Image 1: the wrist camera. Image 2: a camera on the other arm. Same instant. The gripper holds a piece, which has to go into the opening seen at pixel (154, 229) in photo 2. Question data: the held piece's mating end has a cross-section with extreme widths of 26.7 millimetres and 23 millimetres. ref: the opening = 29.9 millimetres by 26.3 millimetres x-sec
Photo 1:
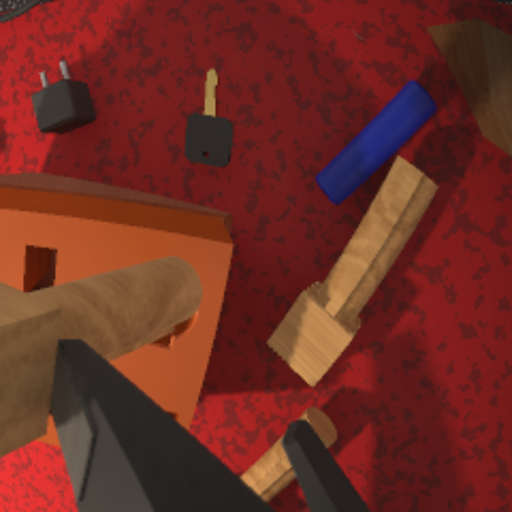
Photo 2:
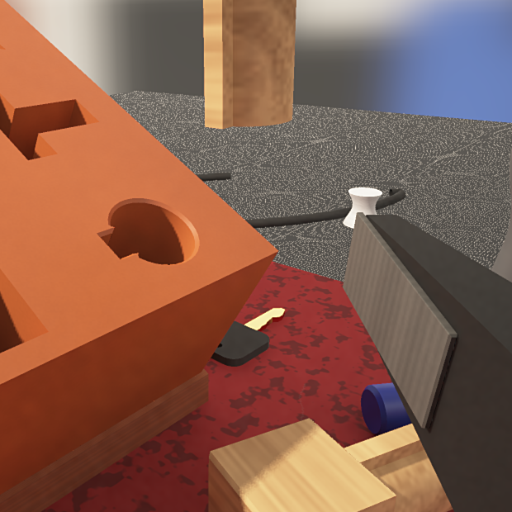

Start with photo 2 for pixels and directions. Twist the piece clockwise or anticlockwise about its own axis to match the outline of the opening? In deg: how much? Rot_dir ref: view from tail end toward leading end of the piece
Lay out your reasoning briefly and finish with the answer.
Across its leading end, its midline runs from (217, 115) to (284, 122)
Matched to the opening, that would run from (217, 115) to (284, 122)
So it's rolled about 0°
Answer: 0°
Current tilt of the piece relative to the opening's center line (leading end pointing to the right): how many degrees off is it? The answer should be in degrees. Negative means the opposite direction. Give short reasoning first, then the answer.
Leading end at (249, 119)
20 mm back along its center line: (250, 43)
If it were straight, that would be at (281, 53)
The difference has a component of 32.7 px to the left
At about 3.85 px/mm, that's 32.7 / 3.85 = 8.5 mm
Its tail end leans asin(8.5 / 20) = 25° that way, so its leading end points to the right
Answer: +25
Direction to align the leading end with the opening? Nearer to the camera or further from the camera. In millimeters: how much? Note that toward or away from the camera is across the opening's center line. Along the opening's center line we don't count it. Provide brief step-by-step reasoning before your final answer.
Photo 2: leading end at (249, 119), opening at (154, 229)
Photo 1: leading end at (173, 289), opening at (166, 309)
Let g be the gap along the axis, d the offset away from photo 2's camera, and s the offset to the right in photo 2
s ≈ 11.2 mm
In photo 2 it looks 38.6 mm out along the axis: 0.78 g + 0.62 d - 0.02 s = 38.6
In photo 1 it looks -7.5 mm out along the axis: 0.34 g - 0.84 d - 0.43 s = -7.5
Solving: g = 35.7 mm, d = 17.7 mm
Answer: Nearer, 17.7 mm
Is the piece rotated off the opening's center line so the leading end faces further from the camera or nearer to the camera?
Nearer
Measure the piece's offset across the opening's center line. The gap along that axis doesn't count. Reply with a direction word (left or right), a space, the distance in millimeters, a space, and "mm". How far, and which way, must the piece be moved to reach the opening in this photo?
left 11.2 mm
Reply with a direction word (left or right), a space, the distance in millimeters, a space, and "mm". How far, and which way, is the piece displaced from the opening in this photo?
right 11.2 mm
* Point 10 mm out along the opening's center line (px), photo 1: (165, 317)
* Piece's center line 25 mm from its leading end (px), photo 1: (134, 303)
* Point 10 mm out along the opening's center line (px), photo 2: (165, 204)
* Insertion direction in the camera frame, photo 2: [-0.29, 0.72, 0.64]
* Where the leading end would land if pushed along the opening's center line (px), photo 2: (202, 213)
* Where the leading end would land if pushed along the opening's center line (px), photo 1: (175, 263)
